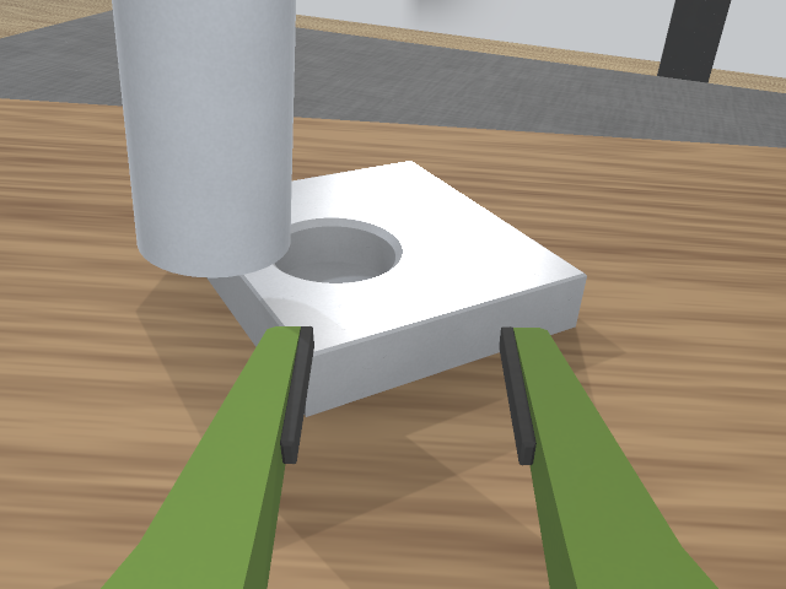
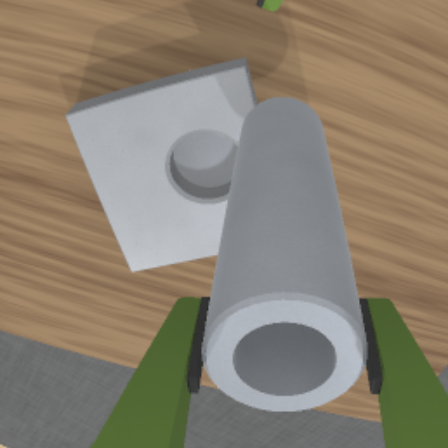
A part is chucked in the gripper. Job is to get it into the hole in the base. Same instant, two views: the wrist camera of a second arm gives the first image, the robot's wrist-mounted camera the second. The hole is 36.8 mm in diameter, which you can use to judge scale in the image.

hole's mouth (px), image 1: (334, 247)
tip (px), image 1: (215, 239)
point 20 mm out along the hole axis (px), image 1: (335, 185)
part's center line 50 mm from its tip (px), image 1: (207, 25)
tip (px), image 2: (282, 136)
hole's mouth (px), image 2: (206, 167)
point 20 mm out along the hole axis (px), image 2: (202, 186)
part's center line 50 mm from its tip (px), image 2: (283, 186)
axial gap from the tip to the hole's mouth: 1.90 cm
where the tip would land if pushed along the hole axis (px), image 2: (280, 121)
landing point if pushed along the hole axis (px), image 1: (221, 304)
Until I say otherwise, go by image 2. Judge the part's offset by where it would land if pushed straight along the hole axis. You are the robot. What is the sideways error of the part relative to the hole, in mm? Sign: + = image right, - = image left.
+33.8 mm
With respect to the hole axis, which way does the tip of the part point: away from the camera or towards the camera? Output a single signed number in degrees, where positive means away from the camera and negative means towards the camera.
1
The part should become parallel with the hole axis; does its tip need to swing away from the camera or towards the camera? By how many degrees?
towards, 1°
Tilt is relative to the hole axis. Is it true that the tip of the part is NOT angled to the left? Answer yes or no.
yes
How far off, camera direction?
26.6 mm too close to the camera.
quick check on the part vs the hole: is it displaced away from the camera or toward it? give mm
toward the camera, 26.6 mm
